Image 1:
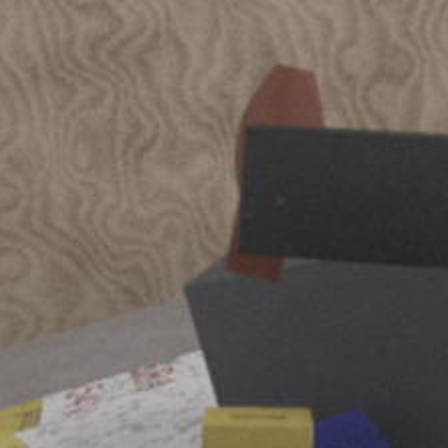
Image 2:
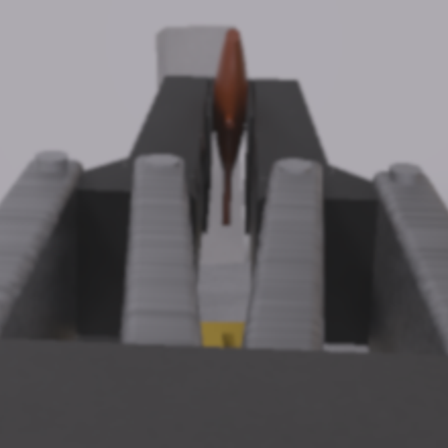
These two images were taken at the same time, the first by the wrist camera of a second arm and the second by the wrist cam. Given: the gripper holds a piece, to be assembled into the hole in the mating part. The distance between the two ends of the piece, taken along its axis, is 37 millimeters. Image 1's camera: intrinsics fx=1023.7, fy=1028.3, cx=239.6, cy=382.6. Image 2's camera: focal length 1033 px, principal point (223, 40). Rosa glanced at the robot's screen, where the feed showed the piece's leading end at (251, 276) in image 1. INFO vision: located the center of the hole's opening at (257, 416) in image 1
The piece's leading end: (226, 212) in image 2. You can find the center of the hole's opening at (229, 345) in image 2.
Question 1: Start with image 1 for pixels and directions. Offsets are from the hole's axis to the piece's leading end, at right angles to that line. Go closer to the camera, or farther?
Farther.
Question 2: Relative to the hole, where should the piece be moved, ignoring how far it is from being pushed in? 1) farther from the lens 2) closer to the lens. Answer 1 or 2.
1
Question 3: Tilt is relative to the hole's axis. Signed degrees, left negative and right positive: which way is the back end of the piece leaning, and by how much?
+11°
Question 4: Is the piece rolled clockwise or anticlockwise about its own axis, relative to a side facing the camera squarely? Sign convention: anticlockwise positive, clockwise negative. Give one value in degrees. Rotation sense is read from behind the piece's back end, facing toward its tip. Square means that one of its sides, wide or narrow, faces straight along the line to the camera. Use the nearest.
-4
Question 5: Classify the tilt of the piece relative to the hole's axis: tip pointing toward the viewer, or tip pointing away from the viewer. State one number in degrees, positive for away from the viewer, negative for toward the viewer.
1
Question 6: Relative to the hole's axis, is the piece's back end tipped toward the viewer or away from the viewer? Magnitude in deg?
Toward, 1 degree
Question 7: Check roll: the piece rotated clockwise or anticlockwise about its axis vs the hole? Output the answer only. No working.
Clockwise
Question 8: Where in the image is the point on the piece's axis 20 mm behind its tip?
(274, 167)
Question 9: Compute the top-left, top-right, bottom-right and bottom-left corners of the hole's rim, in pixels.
(229, 414), (285, 415), (286, 419), (229, 418)
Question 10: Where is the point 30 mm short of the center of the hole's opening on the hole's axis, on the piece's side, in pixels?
(260, 260)
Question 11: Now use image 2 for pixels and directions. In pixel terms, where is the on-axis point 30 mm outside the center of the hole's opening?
(234, 202)
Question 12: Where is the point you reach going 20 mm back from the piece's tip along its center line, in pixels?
(229, 120)
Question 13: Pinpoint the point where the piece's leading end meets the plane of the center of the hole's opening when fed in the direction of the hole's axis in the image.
(222, 341)
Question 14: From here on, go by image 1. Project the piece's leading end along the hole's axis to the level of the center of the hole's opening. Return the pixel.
(249, 418)
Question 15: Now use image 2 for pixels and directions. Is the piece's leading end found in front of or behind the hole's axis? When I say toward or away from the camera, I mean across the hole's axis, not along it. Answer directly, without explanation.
Behind
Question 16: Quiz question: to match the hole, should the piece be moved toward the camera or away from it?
Toward it
